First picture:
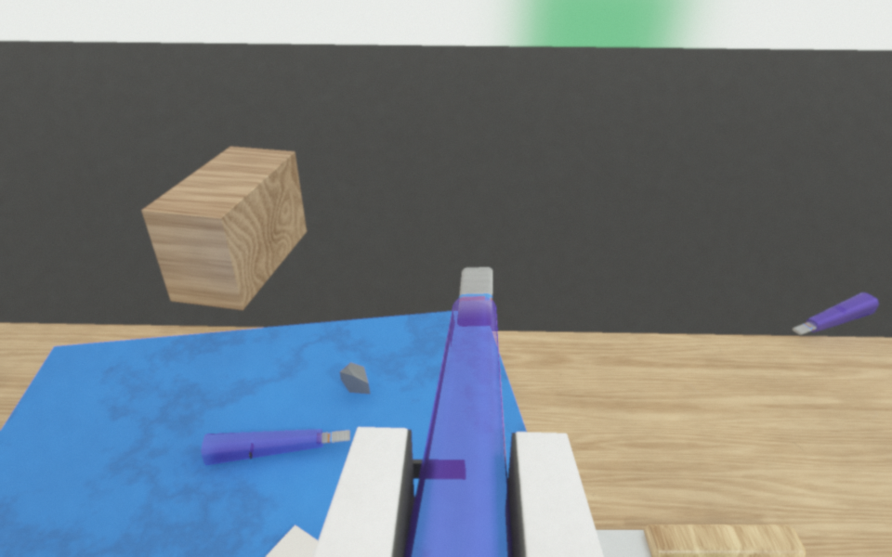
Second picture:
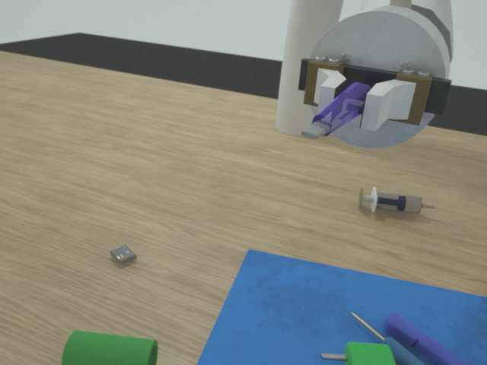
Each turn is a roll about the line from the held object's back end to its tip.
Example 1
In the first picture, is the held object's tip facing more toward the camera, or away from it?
Away
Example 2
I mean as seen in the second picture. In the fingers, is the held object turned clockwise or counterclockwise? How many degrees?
5° clockwise
